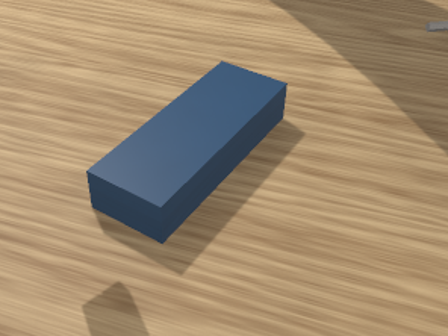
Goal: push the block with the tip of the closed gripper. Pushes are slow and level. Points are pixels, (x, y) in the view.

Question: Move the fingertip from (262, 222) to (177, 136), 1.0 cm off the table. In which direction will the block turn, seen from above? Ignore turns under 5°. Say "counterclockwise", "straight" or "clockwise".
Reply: clockwise
